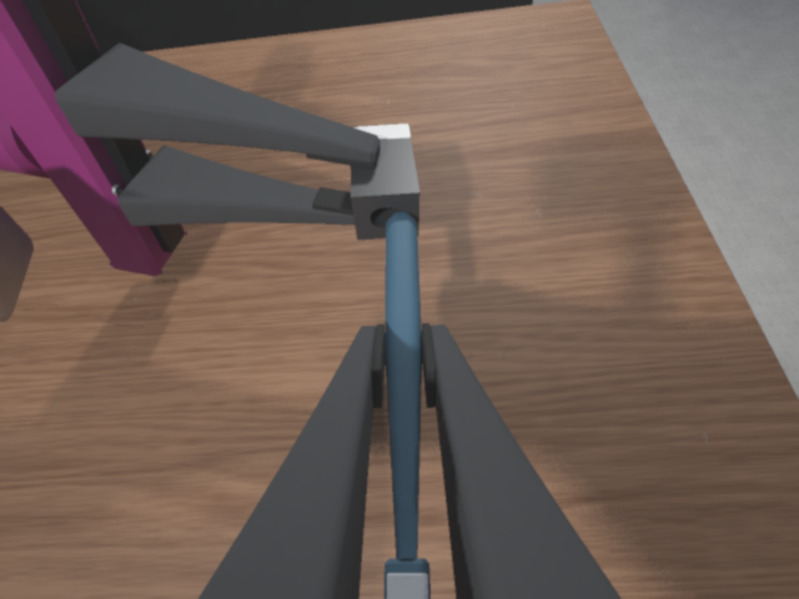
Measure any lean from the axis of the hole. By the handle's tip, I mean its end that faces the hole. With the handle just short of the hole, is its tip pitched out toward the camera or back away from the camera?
Out toward the camera
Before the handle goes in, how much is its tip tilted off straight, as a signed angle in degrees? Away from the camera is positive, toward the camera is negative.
-6°
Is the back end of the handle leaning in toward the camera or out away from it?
away
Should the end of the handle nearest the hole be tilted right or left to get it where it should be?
left
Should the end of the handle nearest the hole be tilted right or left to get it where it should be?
left
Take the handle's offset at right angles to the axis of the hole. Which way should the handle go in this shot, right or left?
It should go left.
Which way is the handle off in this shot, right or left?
It's off to the right.
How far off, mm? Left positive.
-6 mm
